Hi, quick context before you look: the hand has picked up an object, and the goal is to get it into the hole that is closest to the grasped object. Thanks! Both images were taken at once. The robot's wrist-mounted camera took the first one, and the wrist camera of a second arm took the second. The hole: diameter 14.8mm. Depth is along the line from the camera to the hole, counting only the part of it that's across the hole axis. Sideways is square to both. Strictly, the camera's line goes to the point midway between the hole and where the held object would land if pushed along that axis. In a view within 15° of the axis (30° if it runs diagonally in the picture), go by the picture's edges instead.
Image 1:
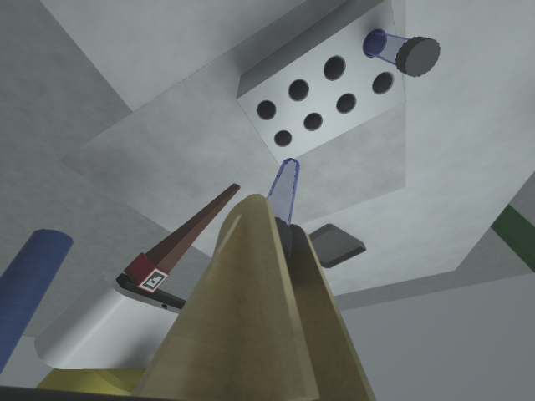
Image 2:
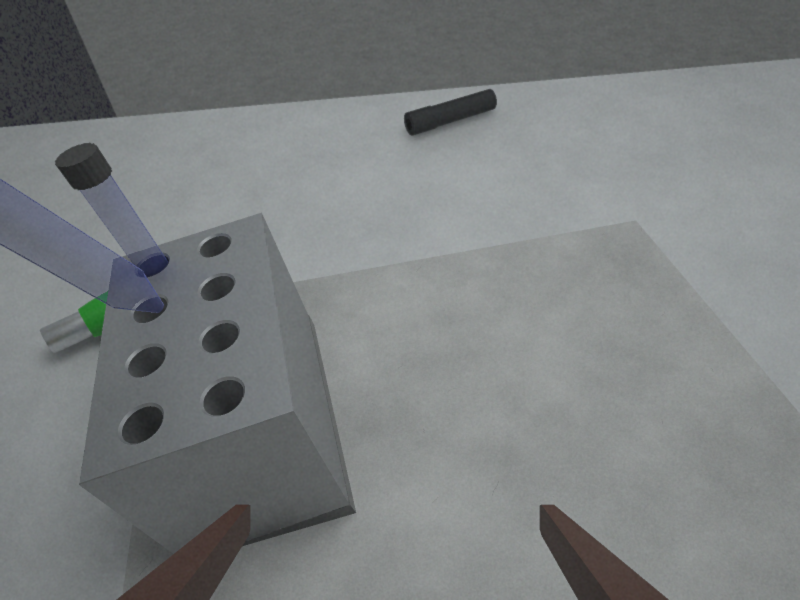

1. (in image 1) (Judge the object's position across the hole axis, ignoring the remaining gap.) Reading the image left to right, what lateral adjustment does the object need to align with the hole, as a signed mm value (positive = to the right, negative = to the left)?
-2.8 mm
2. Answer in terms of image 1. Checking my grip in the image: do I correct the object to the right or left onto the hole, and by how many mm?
Left, 2.8 mm
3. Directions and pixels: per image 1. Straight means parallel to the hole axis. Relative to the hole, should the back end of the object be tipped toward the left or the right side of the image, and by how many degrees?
Toward the right side, 8 degrees
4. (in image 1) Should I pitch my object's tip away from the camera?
No.
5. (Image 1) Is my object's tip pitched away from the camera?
Yes.
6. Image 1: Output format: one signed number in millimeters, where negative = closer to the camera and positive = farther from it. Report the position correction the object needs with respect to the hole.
1.6
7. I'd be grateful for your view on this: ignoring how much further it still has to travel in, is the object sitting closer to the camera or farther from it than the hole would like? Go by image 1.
closer
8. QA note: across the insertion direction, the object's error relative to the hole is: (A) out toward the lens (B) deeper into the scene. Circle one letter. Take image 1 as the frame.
A
